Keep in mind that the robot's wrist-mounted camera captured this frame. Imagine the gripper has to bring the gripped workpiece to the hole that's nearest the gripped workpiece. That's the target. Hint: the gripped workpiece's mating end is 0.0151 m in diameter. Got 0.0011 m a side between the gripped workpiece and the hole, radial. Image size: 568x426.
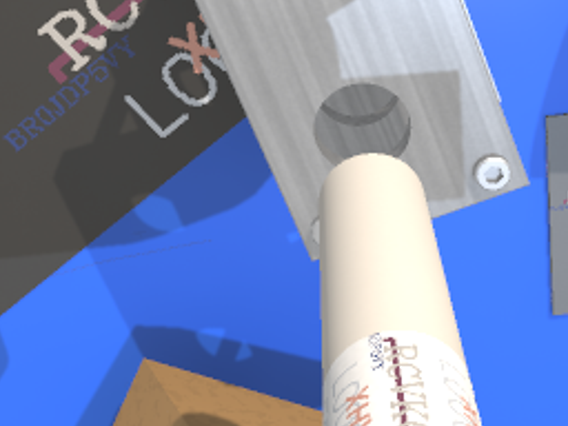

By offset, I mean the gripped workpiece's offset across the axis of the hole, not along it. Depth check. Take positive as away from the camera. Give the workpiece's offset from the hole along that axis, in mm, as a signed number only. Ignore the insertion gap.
-4.1
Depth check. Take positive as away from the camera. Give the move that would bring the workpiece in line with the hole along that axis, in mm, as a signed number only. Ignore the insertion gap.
+4.1
